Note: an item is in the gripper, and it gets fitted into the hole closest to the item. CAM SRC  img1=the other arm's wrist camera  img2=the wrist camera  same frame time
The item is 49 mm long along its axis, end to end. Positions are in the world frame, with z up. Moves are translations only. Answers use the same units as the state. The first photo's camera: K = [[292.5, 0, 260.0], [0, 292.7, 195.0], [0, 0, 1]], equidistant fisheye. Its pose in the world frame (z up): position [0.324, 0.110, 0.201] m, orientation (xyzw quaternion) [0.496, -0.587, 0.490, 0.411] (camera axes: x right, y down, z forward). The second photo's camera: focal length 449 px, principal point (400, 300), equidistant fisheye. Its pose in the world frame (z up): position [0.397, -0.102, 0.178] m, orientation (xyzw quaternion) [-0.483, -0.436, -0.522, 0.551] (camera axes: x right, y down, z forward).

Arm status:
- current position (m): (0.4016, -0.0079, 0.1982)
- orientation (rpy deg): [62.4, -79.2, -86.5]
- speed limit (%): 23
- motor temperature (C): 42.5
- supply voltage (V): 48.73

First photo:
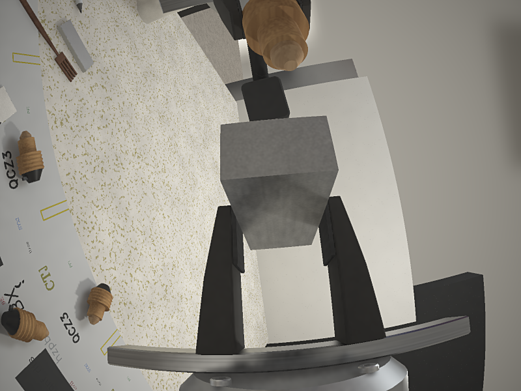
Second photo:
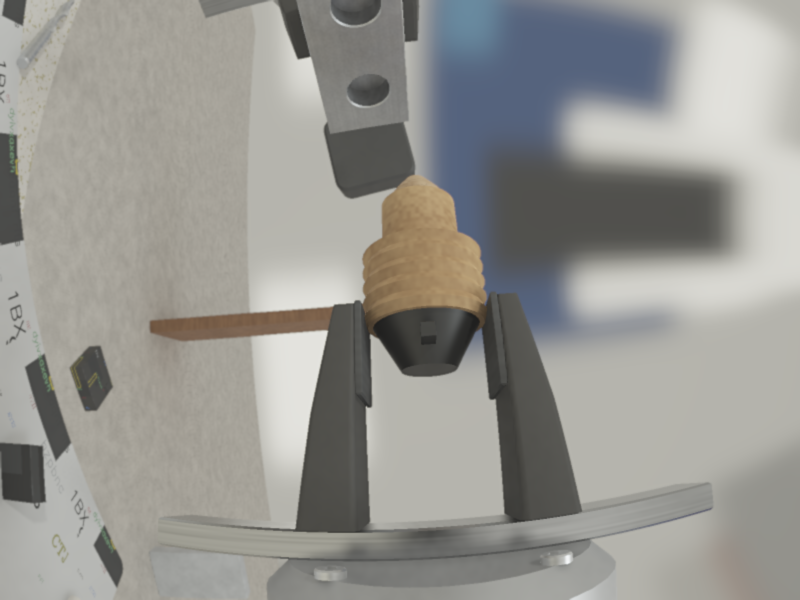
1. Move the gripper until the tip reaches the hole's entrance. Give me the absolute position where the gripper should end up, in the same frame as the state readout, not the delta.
(0.3678, 0.0090, 0.1897)
